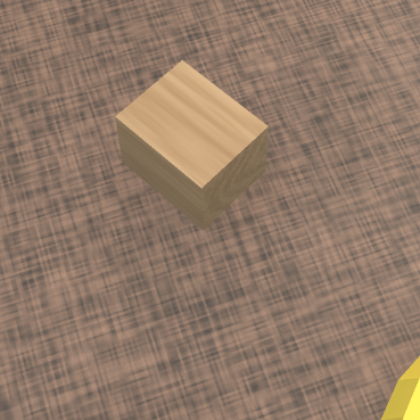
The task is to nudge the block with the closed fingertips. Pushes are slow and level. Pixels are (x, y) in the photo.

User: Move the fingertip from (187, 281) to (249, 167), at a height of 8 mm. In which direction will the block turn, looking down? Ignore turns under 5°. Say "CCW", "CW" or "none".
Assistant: CCW
